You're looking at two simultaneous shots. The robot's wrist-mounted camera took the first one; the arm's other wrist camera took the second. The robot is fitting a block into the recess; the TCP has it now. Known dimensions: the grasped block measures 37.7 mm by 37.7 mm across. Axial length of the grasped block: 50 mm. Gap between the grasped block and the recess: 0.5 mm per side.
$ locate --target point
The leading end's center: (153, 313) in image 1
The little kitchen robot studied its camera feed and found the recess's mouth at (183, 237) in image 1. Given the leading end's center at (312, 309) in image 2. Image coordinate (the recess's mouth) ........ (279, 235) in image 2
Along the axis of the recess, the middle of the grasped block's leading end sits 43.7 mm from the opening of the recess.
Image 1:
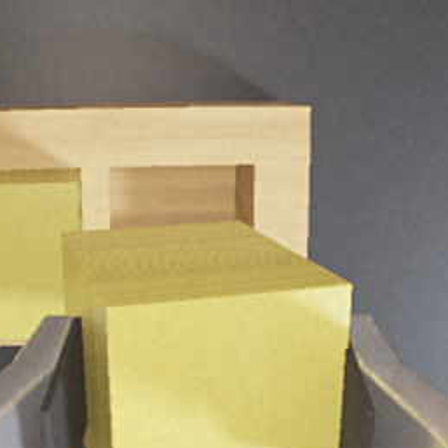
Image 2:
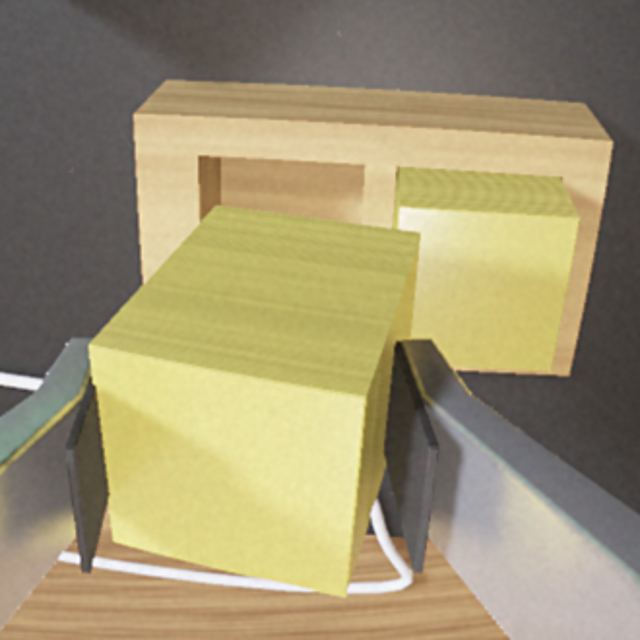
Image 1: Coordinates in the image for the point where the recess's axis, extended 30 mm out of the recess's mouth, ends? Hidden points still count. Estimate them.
(198, 266)

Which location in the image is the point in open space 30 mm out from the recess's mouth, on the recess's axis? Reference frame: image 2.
(261, 297)

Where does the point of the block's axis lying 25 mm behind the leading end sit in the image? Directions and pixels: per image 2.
(274, 382)

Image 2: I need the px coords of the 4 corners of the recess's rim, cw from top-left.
(197, 155), (365, 164), (356, 312), (201, 300)

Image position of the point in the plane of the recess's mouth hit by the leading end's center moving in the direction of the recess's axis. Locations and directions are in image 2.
(329, 215)

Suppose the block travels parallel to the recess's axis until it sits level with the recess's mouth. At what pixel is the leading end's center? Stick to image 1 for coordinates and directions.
(139, 261)

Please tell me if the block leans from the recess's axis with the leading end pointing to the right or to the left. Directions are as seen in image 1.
Left

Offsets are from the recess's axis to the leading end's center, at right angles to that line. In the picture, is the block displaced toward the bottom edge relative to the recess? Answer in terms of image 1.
Yes

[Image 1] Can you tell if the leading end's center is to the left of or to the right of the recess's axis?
Left

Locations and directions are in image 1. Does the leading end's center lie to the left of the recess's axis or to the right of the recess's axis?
Left

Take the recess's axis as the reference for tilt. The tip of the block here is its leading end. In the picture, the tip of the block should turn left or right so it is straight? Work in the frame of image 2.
left

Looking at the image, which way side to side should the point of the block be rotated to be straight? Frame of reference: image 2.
Left
